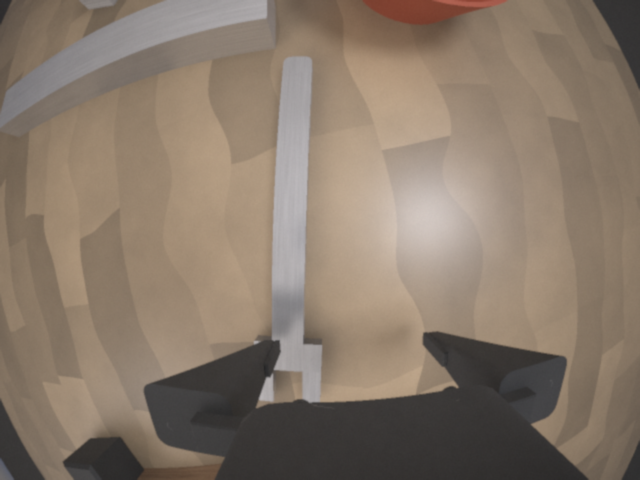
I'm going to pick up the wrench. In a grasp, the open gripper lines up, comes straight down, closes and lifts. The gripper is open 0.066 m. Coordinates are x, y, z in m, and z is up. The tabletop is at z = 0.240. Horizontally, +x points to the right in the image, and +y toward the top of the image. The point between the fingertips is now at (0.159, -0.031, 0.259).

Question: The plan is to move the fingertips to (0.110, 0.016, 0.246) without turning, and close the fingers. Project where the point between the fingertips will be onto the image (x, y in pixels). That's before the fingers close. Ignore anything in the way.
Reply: (250, 239)

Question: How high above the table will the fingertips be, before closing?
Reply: 0.006 m

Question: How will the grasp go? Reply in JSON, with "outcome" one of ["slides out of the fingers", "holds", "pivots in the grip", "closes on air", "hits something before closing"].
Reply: {"outcome": "holds"}
